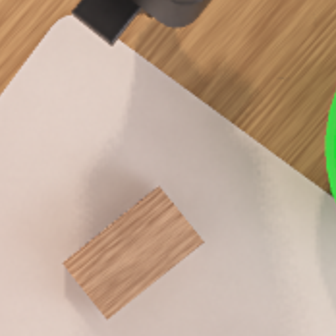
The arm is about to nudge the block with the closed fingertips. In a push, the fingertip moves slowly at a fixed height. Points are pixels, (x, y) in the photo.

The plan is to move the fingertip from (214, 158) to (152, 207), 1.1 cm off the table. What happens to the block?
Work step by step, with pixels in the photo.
In the photo, it goes mostly left.
The center of mass is at (132, 251).
The push's line passes above the center of mass.
Pushing left, above the center of mass, turns it counterclockwise.
Answer: It slides, and turns counterclockwise by about 15° (seen from above).
